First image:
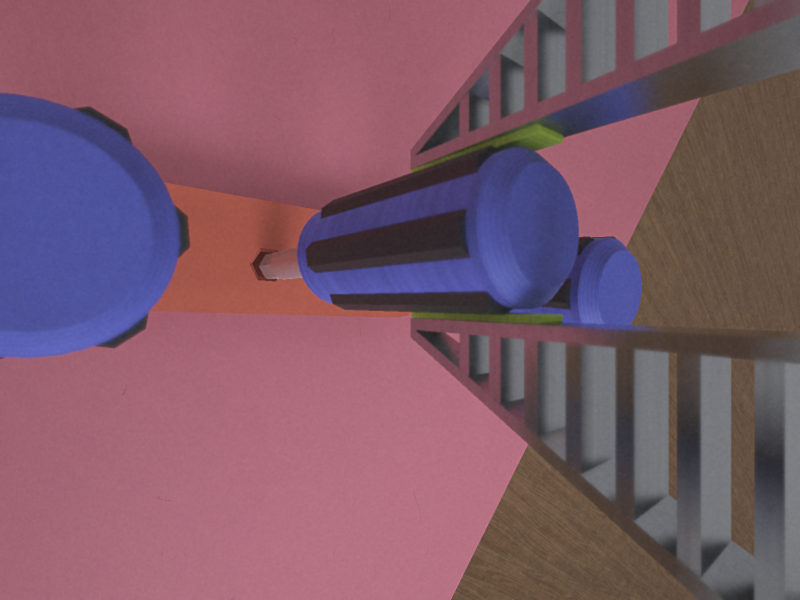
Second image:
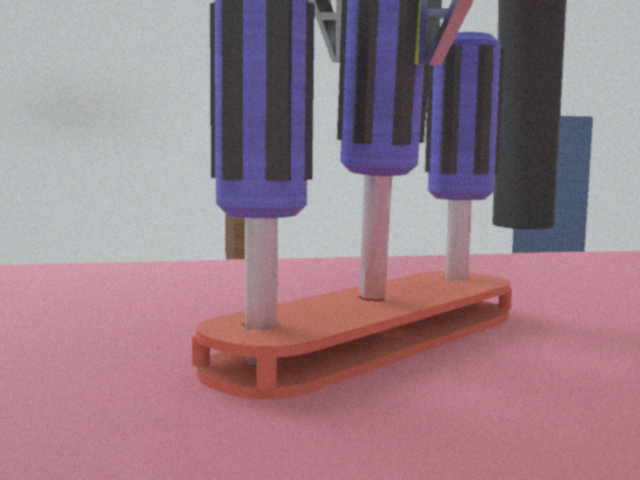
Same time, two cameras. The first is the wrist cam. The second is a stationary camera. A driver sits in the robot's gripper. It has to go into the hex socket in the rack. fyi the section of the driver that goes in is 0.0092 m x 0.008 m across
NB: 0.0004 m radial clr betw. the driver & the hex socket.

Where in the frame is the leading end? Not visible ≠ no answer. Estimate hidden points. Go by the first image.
(271, 266)
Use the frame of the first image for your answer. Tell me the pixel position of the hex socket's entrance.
(267, 264)
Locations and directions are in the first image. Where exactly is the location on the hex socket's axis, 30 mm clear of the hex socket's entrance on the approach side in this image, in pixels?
(302, 266)
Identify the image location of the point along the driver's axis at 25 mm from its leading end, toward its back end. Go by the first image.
(305, 261)
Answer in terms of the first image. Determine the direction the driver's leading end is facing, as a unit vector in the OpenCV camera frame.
[-0.63, 0.00, 0.77]
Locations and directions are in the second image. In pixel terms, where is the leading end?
(372, 296)
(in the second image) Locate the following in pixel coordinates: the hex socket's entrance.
(375, 297)
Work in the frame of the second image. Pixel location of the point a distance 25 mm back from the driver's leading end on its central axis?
(375, 224)
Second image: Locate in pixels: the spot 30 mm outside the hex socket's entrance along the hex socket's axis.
(377, 209)
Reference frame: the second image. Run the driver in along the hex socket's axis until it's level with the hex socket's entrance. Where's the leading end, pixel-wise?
(371, 298)
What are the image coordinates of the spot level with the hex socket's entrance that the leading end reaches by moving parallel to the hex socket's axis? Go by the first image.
(270, 266)
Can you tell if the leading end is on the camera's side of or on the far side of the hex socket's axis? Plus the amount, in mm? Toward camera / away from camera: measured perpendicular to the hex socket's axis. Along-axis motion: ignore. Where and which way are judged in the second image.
0.5 mm to the camera's side
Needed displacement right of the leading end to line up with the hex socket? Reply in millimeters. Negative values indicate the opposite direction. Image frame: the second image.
1.1
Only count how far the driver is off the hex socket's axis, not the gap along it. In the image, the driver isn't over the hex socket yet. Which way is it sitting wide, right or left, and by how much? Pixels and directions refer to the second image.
Left, 1.1 mm
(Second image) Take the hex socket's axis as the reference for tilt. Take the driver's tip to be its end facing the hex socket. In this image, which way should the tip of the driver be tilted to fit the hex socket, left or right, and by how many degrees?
Right, 2 degrees
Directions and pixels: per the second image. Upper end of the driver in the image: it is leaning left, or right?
right
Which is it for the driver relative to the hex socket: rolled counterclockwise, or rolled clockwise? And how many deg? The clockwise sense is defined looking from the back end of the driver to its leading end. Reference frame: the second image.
2 degrees counterclockwise
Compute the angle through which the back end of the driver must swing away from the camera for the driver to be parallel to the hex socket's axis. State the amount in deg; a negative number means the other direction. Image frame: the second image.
6
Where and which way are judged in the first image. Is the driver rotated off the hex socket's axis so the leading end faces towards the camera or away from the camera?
towards
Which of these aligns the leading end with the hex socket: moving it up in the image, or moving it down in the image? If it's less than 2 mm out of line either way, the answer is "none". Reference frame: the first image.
none
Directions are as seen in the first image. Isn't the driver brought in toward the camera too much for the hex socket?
No
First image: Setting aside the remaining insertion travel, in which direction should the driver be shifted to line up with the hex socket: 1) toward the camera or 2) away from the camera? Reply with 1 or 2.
1
